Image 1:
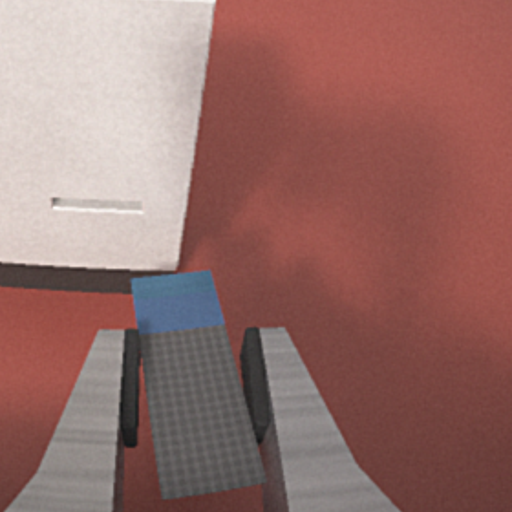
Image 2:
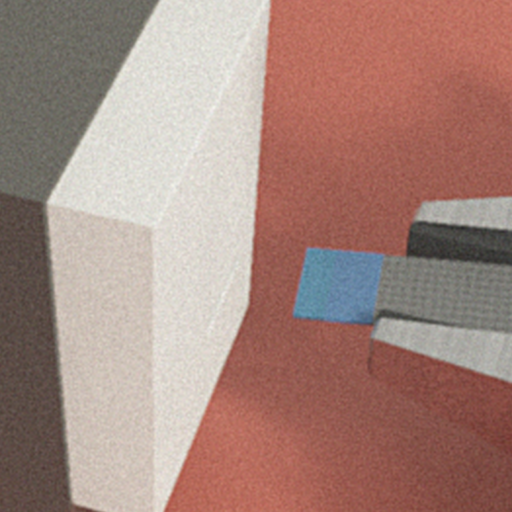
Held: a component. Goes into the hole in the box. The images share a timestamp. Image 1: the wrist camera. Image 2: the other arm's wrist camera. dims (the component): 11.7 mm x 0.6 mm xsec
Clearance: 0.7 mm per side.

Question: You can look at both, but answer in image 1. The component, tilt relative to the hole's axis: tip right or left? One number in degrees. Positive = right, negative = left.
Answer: -6.2
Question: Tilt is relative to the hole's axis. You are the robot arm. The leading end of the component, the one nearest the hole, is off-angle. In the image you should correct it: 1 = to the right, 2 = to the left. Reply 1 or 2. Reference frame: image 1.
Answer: 1
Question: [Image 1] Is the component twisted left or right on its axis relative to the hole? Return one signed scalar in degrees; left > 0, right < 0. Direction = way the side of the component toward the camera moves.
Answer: 4.2
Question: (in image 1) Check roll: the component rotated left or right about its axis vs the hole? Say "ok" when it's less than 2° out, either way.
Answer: Left
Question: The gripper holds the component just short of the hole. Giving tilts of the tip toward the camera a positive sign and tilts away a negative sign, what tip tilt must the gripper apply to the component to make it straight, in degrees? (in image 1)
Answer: +4.8°
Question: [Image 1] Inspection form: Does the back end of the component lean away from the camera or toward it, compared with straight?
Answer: The back end leans 4.8° toward the camera.
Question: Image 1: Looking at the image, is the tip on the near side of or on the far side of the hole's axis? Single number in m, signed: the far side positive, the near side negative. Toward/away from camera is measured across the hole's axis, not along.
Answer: 0.007
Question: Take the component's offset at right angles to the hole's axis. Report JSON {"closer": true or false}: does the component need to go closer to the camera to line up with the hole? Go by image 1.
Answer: {"closer": true}
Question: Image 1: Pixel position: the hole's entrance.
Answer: (97, 205)
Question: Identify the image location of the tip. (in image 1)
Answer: (170, 275)
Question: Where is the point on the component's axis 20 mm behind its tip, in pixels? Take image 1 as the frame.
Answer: (194, 394)
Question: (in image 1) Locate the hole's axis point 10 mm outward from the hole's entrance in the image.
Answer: (93, 259)
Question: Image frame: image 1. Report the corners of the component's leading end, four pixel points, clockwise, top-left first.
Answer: (130, 278), (210, 269), (210, 272), (130, 281)
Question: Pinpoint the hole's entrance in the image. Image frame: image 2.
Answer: (224, 290)
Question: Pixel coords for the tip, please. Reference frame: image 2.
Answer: (300, 282)
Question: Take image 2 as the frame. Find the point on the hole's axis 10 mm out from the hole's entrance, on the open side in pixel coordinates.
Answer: (303, 309)
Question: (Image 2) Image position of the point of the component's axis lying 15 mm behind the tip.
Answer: (417, 293)
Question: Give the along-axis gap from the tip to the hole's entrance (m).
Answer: 0.007
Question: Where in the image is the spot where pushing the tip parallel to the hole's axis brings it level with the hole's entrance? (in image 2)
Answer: (247, 270)
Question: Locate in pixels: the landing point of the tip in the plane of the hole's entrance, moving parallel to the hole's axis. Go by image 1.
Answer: (169, 238)
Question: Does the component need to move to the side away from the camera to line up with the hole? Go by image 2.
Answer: No
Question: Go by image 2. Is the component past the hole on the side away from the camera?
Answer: Yes
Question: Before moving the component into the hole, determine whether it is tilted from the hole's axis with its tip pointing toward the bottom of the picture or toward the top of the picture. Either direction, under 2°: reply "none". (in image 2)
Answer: Down
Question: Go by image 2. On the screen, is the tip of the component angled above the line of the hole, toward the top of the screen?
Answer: No
